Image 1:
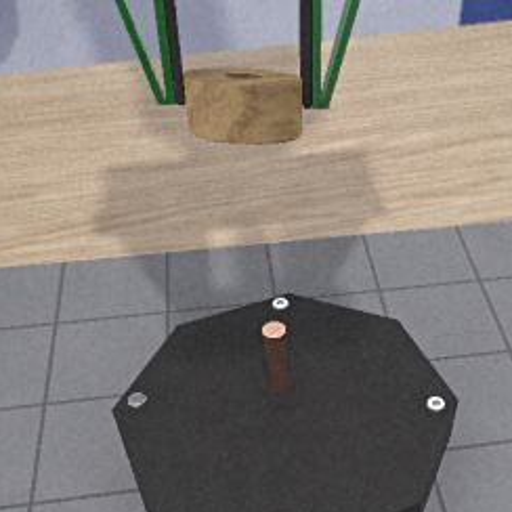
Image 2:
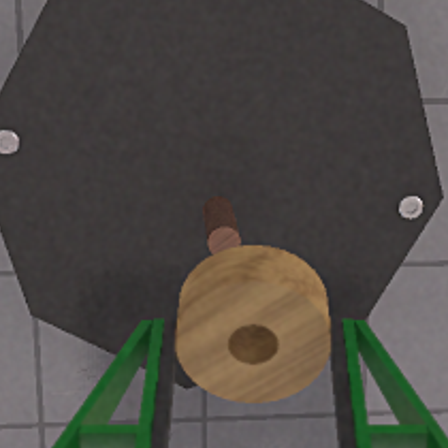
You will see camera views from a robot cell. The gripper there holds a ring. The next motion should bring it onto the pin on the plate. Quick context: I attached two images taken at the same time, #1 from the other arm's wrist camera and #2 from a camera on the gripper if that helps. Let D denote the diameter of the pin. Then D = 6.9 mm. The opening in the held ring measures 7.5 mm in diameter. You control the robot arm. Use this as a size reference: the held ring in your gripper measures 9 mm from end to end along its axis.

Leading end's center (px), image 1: (246, 131)
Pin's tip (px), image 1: (273, 329)
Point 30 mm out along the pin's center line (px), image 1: (261, 237)
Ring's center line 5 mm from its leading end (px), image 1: (244, 103)
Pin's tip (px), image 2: (224, 242)
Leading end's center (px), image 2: (253, 305)
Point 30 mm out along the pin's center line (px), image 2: (235, 295)
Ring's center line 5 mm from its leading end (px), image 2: (253, 325)
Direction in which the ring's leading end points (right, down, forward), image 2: [0.00, -0.53, 0.85]
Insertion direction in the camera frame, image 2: [-0.09, -0.30, 0.95]
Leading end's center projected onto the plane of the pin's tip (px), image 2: (226, 193)
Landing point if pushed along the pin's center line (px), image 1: (276, 355)
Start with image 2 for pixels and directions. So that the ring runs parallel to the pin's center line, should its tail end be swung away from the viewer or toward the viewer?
Toward
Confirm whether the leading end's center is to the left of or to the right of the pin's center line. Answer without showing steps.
Right
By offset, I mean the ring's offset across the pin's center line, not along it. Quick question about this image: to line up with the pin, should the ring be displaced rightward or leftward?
It should be displaced leftward.
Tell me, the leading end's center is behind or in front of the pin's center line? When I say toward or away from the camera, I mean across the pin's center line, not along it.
In front
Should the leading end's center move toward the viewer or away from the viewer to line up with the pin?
Away
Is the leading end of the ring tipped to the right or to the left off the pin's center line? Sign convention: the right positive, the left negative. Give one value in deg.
8
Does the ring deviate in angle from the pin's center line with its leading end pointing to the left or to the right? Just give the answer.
Right
